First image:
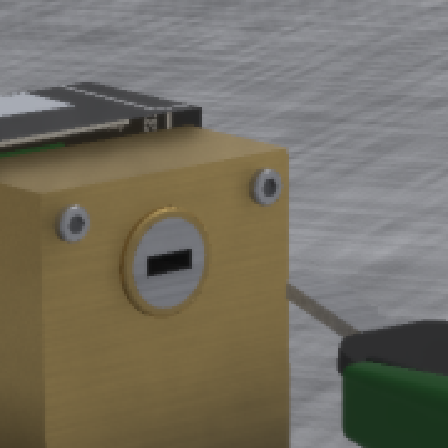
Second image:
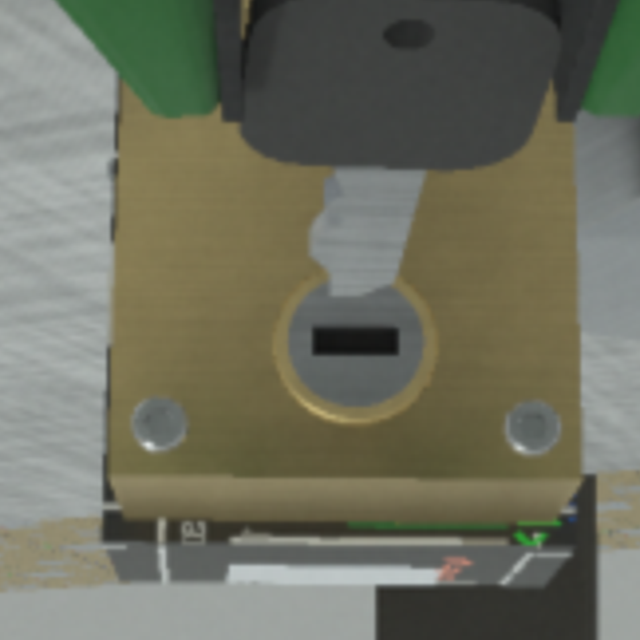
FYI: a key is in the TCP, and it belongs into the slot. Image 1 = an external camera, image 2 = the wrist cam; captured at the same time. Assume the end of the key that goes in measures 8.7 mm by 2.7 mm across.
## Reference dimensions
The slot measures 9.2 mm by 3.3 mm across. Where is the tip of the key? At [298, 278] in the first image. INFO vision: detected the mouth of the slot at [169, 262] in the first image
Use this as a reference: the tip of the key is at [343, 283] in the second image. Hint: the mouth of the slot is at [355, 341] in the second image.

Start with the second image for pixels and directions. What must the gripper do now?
Swing the key's back end 4 degrees to the left and 13 degrees nearer to the camera, pivoting on its tip. Move the key 1.9 mm to the right and 2.6 mm further from the camera. Then slide it straight in.
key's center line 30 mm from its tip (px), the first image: [413, 356]
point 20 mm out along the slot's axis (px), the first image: [250, 284]
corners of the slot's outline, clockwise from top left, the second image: [312, 326], [398, 327], [398, 356], [312, 355]
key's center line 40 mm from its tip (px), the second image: [403, 34]
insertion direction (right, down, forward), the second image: [-0.01, 0.22, 0.97]
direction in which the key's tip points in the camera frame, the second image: [-0.10, 0.42, 0.90]
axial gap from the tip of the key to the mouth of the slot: 28.9 mm
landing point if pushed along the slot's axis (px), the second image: [335, 362]
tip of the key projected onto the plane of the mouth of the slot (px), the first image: [179, 246]
